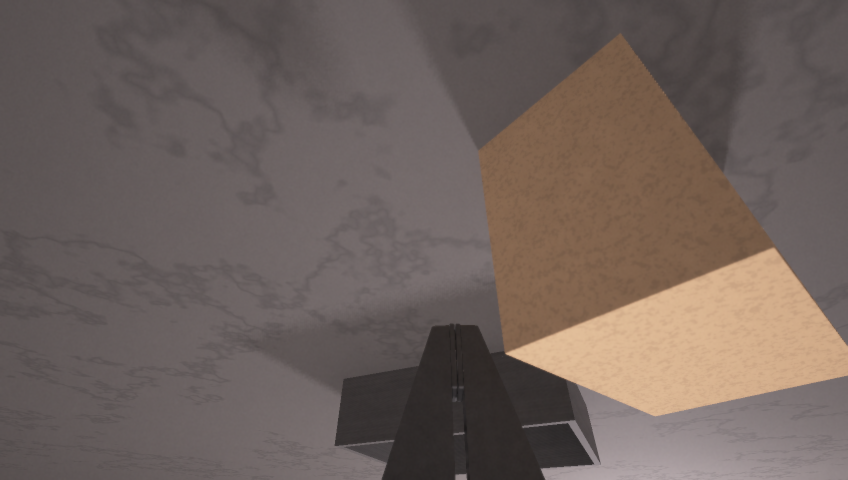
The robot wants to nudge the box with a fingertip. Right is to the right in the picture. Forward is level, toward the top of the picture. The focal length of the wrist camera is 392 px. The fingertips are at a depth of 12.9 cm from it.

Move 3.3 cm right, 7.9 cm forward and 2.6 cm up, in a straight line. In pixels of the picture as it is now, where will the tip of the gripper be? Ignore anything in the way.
[751, 240]

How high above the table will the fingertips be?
6.4 cm

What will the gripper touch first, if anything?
The box

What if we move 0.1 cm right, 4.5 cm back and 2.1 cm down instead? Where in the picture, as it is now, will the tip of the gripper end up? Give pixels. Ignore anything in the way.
[448, 333]

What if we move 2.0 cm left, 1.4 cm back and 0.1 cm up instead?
[394, 352]
